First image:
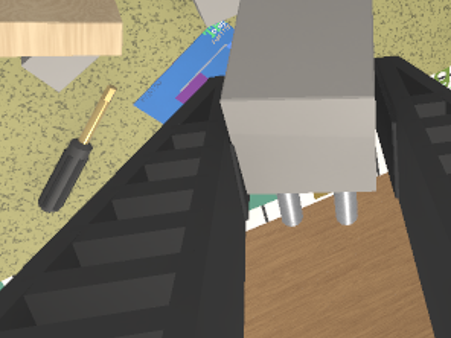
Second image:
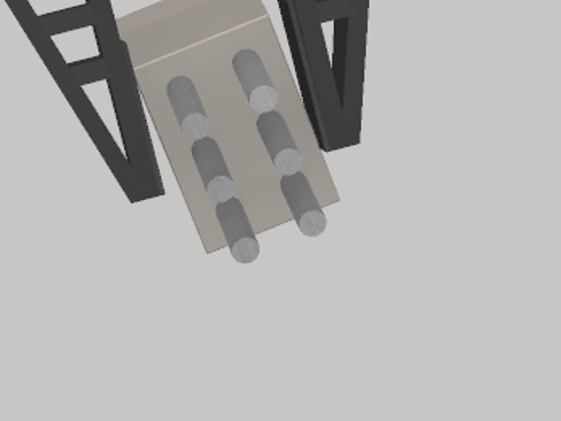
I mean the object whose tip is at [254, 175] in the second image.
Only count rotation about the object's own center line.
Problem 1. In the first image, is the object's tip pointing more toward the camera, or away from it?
Away
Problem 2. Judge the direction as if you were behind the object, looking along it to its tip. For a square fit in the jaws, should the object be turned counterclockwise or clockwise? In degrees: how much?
Counterclockwise, 8.0°
